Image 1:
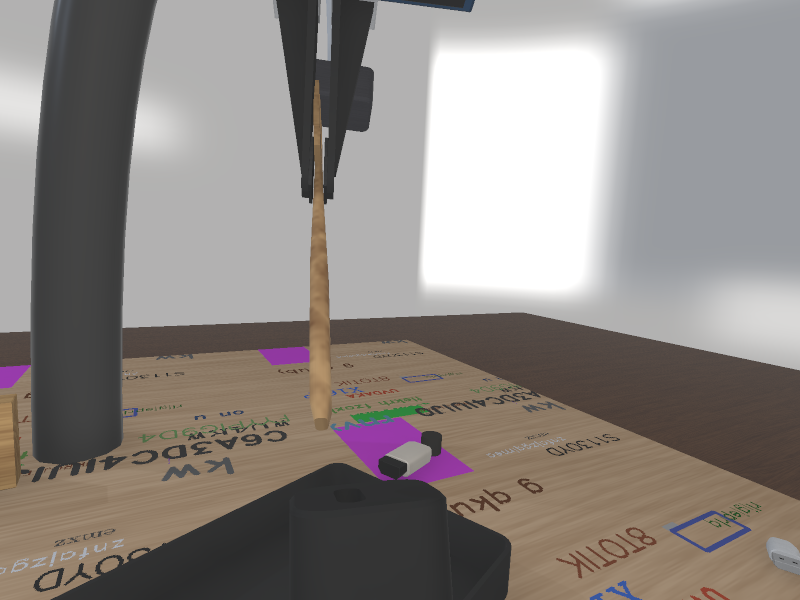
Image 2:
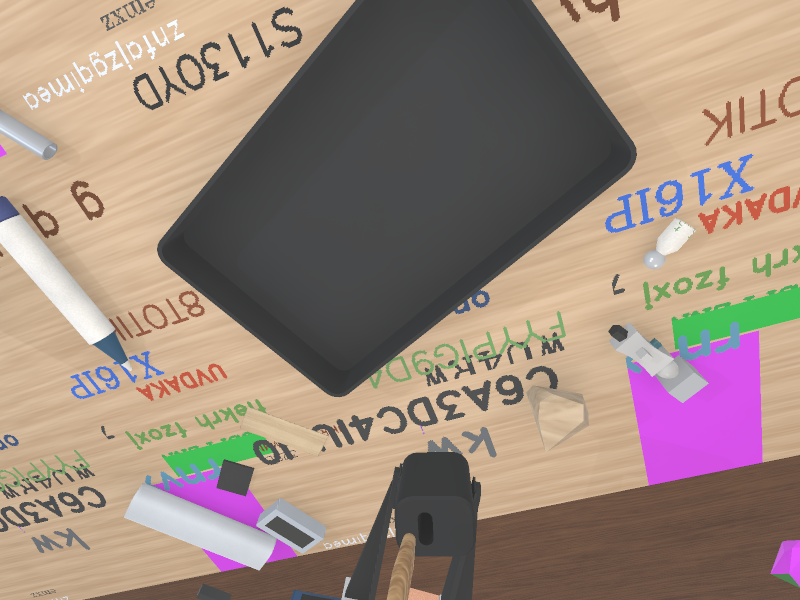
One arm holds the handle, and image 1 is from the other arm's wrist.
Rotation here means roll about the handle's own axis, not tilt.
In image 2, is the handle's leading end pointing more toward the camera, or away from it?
away

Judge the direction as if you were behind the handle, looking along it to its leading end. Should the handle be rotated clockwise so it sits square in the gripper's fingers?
no

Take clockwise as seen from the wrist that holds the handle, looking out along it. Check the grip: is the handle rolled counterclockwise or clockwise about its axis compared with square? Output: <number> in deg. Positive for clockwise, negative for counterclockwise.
+3.2

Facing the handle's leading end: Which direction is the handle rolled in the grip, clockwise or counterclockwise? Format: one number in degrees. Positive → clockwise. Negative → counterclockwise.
-3.2
